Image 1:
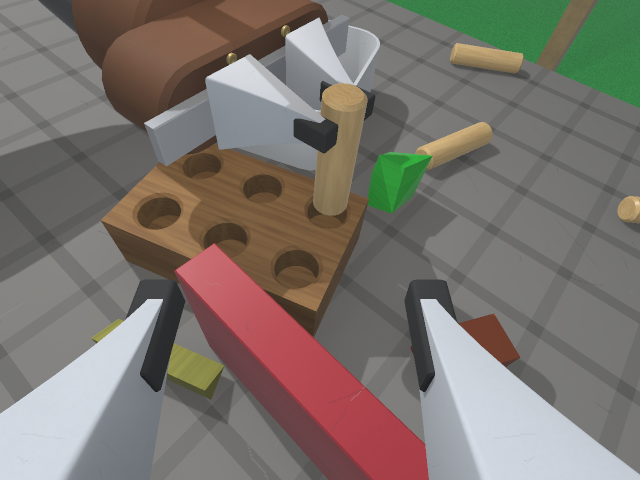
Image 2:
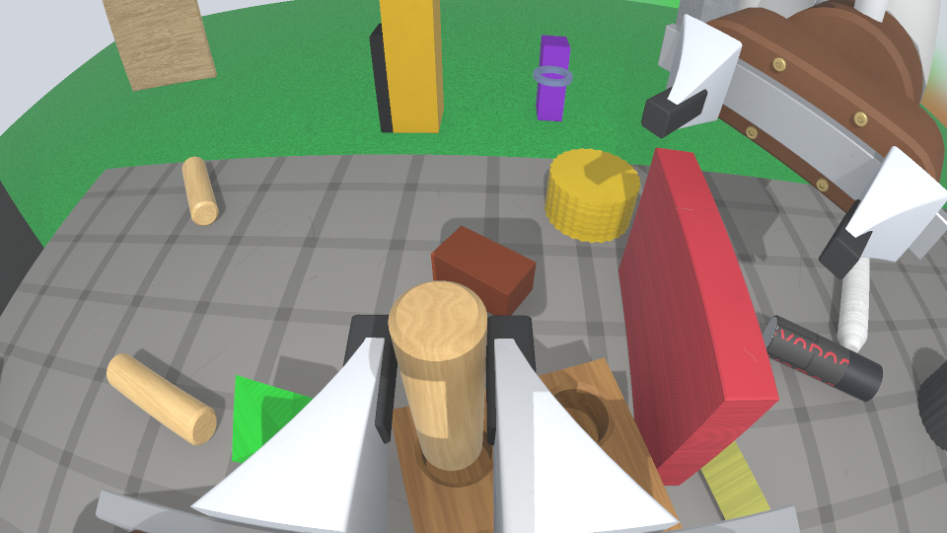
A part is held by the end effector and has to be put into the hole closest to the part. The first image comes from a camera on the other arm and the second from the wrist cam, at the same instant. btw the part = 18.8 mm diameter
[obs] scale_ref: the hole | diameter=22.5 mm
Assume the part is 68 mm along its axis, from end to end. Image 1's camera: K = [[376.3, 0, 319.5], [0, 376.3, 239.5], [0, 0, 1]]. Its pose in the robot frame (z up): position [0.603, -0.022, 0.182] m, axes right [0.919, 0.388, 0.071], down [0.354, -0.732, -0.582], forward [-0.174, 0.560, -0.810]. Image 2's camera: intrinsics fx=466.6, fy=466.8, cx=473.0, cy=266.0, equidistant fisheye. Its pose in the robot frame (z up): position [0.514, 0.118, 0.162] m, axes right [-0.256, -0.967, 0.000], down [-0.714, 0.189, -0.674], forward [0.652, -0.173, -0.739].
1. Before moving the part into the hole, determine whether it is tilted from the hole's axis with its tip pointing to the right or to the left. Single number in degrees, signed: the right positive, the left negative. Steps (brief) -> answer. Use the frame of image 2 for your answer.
Tip at (451,443)
50 mm back along its center line: (442,362)
If it were straight, that would be at (442,362)
The difference has a component of 0.5 px to the left
At about 4.63 px/mm, that's 0.5 / 4.63 = 0.1 mm
Its rear end leans asin(0.1 / 50) = 0° that way
Final answer: 0

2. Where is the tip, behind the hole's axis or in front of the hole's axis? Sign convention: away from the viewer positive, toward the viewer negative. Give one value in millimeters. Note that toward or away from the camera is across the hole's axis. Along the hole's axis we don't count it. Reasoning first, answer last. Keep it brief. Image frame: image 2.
Image 2: tip at (451,443), hole at (456,448)
Image 1: tip at (329,204), hole at (327,210)
Let g be the gap along the axis, d the offset away from image 2's camera, and s the offset to the right in image 2
s ≈ -1.3 mm
In image 2 it looks 1.5 mm out along the axis: 0.34 g + 0.94 d + 0.01 s = 1.5
In image 1 it looks 3.3 mm out along the axis: 0.65 g - 0.32 d - 0.69 s = 3.3
Solving: g = 3.8 mm, d = 0.2 mm
Final answer: 0.2

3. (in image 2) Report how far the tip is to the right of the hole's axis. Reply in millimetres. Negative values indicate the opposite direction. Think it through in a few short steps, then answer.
Tip at (451,443), hole at (456,448)
Gap along the axis ≈ 3.7 mm
Pushed straight in, it lands at (452,448)
Its miss has a component of 4.2 px to the left
Scale that way ≈ 3.18 px/mm
Offset = 4.2 / 3.18 = 1.3 mm
Final answer: -1.3
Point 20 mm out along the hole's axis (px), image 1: (331,185)
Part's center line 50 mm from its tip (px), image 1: (340,130)
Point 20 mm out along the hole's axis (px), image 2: (454,423)
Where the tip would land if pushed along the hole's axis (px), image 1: (329,208)
